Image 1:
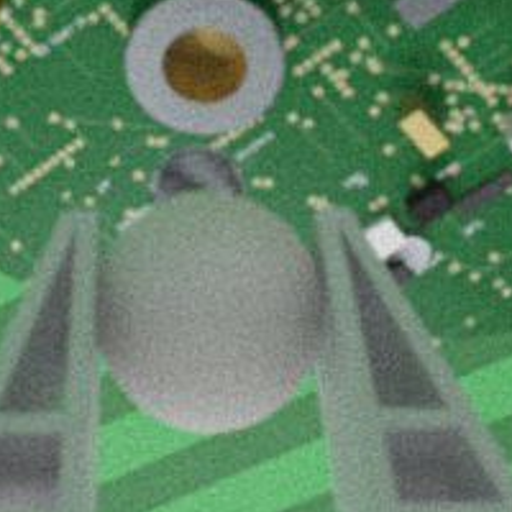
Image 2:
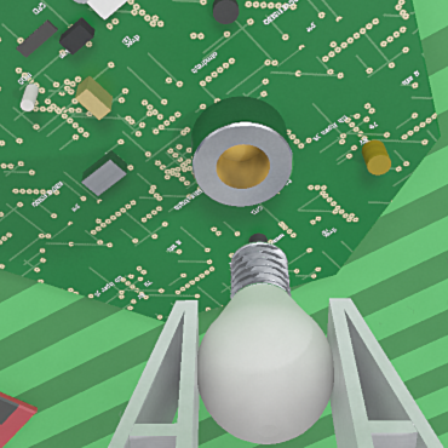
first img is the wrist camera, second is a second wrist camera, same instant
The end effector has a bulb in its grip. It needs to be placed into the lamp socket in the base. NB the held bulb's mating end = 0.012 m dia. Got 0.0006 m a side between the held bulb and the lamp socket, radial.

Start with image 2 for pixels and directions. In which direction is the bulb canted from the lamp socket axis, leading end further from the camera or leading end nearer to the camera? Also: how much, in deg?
nearer, 3 deg
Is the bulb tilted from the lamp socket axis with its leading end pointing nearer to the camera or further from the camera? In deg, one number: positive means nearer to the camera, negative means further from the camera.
3
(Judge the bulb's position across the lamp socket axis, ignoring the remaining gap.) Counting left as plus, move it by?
1 mm
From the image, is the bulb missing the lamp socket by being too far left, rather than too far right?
No
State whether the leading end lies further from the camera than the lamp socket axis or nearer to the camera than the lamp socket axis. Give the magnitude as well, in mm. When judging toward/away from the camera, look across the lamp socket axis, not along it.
further, 1 mm
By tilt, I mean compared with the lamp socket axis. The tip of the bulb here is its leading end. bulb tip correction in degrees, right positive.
-3
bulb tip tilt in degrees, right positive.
3
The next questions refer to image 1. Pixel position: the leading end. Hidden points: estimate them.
(197, 183)
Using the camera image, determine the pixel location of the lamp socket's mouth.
(204, 66)
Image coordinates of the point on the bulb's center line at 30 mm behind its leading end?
(210, 327)
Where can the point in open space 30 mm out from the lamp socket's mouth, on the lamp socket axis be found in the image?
(204, 176)
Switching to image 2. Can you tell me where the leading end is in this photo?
(258, 260)
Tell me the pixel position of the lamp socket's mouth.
(243, 167)
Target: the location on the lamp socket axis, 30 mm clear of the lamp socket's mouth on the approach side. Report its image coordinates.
(253, 249)
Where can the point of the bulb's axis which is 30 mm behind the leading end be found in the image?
(265, 385)
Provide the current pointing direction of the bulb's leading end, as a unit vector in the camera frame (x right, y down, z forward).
[-0.01, -0.57, 0.82]
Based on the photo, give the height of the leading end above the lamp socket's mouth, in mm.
33 mm
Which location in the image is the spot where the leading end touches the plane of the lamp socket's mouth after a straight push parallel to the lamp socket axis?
(246, 169)
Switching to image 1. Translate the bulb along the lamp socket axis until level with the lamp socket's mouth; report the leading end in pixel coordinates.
(199, 61)
